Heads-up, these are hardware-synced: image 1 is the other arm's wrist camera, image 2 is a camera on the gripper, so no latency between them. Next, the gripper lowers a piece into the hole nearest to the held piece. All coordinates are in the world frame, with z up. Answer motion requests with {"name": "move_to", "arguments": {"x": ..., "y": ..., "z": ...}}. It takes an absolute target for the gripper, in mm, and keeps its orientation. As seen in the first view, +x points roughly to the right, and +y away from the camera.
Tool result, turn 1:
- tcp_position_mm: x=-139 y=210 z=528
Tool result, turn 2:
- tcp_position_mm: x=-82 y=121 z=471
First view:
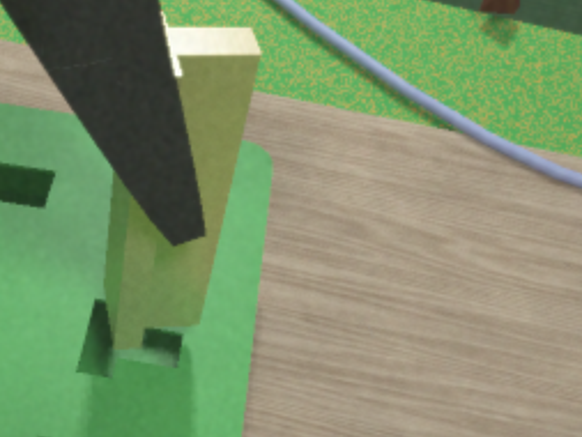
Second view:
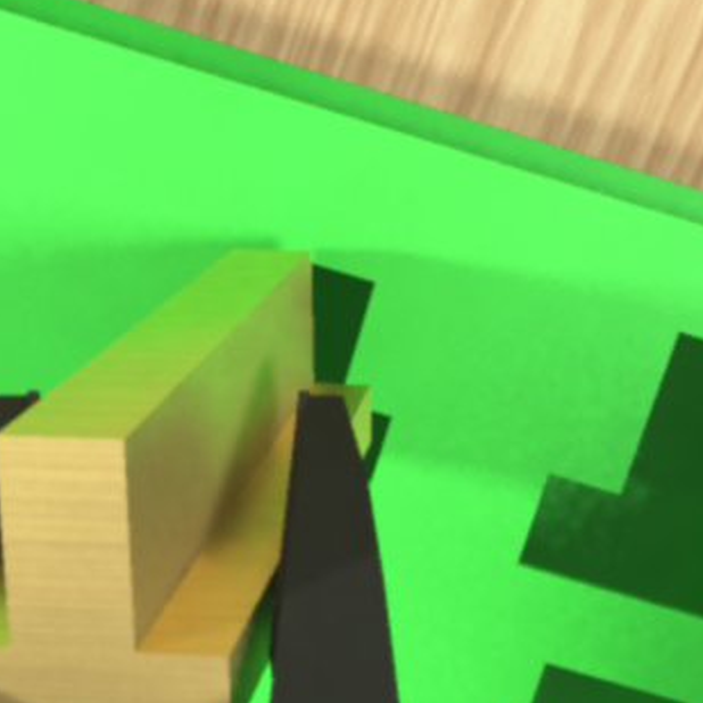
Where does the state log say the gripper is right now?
x=-82 y=121 z=471

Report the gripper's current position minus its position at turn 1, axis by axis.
x=57 y=-89 z=-57

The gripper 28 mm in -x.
{"name": "move_to", "arguments": {"x": -110, "y": 121, "z": 471}}
